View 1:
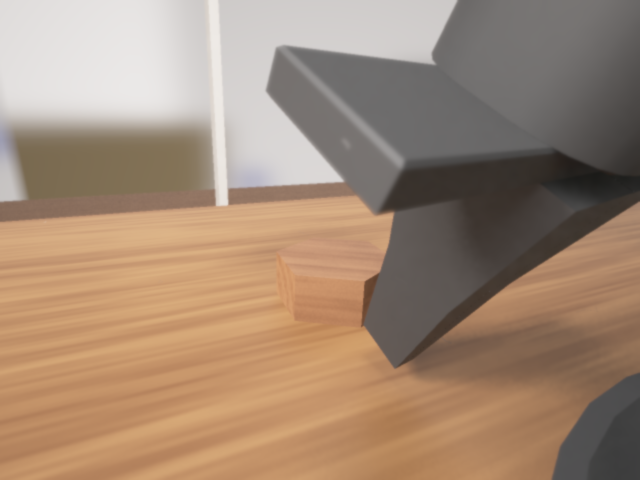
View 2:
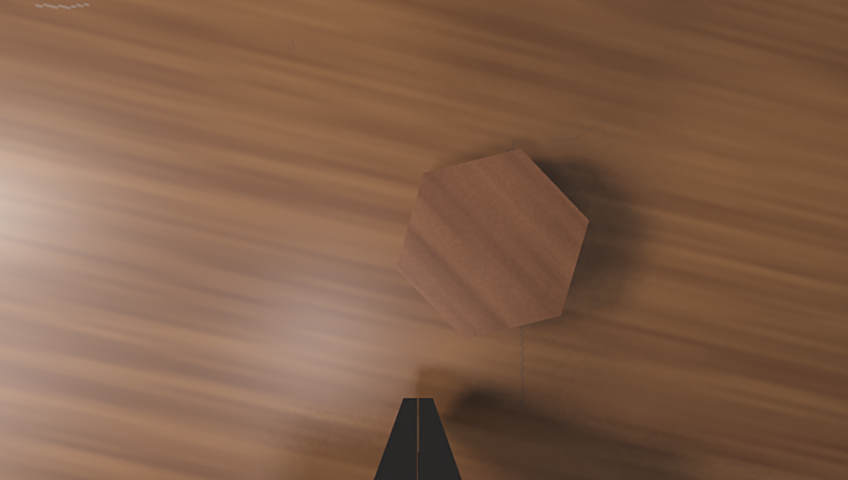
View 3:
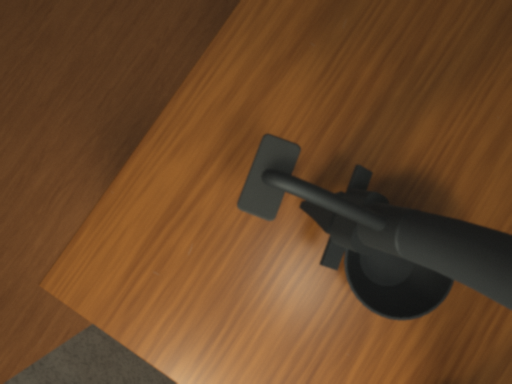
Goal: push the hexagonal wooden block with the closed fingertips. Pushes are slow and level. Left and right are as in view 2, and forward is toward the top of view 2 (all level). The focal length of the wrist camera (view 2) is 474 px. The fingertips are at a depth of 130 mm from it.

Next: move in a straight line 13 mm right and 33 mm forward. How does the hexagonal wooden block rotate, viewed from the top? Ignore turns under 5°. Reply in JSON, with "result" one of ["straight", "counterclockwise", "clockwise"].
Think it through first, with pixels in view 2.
The push goes from (418, 414) to (464, 295).
In view 2, it goes mostly up.
The center of mass is at (487, 243).
The push's line passes through the center of mass.
Pushing up, through the center of mass, slides it with almost no turn.
Answer: {"result": "straight"}
